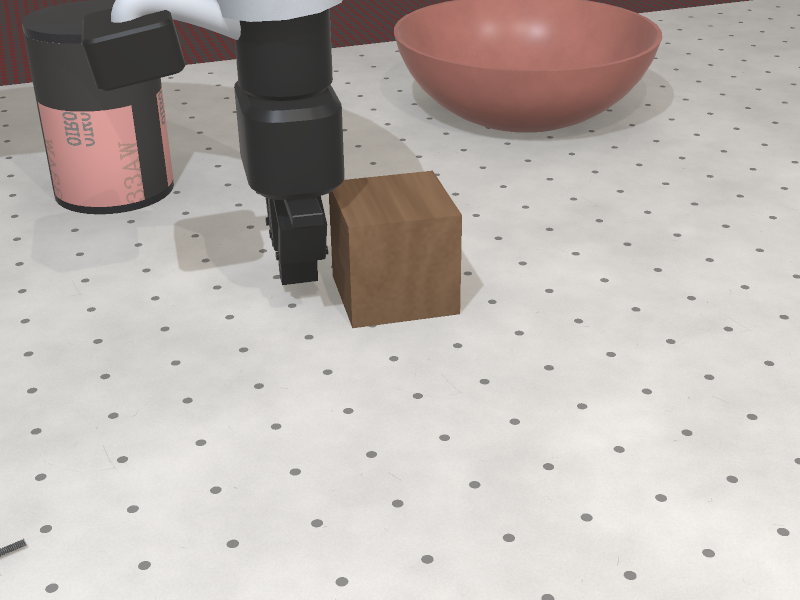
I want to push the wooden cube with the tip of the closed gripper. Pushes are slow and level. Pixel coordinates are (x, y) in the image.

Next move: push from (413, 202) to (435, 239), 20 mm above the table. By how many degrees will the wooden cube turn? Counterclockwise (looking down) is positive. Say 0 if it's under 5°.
-39
